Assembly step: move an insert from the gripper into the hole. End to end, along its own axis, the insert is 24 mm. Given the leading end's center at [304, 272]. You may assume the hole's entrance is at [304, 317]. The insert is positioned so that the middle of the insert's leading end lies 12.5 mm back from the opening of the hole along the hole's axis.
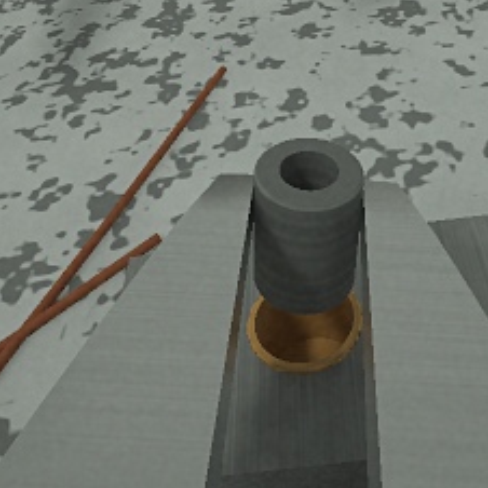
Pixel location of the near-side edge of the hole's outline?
[311, 361]

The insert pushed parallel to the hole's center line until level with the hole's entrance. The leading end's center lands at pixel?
[312, 317]

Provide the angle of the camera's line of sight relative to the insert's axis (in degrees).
42.4

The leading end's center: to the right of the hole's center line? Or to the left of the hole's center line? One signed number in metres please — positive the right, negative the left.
0.002

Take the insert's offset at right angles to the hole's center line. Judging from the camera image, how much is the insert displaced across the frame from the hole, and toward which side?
2 mm toward the right

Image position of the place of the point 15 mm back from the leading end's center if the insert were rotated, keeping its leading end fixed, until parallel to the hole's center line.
[293, 212]

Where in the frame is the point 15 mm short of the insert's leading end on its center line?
[307, 211]

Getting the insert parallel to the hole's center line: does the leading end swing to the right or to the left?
right

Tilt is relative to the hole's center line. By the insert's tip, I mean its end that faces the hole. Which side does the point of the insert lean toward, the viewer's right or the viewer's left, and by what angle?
The viewer's left, 9.0°
